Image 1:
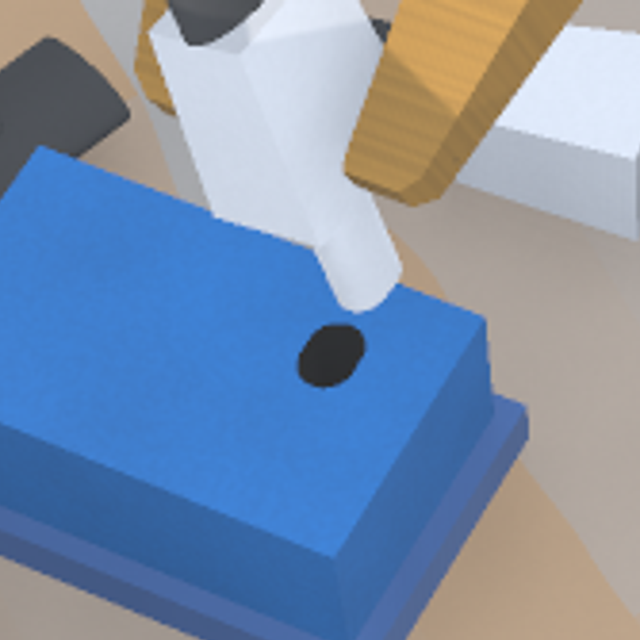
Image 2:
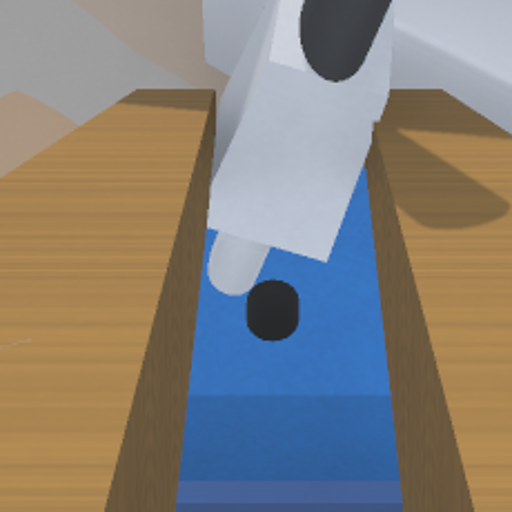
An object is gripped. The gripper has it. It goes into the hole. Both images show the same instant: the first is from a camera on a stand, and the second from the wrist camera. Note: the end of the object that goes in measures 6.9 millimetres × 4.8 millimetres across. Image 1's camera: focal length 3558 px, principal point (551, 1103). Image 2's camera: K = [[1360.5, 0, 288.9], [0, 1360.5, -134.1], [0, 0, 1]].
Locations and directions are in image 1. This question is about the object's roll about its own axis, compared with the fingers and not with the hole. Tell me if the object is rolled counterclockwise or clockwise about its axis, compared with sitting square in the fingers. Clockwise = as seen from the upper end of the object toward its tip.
clockwise
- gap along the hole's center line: 9.6 mm
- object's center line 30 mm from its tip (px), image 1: (252, 21)
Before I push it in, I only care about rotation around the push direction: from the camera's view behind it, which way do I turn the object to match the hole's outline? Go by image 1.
Counterclockwise
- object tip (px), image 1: (370, 285)
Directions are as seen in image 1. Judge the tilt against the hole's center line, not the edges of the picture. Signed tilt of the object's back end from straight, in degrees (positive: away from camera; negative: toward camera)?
+11°
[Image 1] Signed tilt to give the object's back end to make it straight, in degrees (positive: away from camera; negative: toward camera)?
-11°
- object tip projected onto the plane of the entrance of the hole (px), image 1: (379, 352)
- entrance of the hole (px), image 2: (272, 309)
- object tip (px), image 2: (232, 266)
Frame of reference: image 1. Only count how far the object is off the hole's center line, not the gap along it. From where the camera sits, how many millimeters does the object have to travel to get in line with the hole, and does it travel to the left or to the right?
4.4 mm, to the left
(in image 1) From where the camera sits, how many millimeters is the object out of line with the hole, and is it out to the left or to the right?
4.4 mm, to the right
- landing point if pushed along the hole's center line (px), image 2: (234, 328)
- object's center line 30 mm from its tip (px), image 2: (324, 52)
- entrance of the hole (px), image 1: (331, 355)
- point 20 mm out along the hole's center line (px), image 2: (271, 175)
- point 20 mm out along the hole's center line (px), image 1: (309, 211)
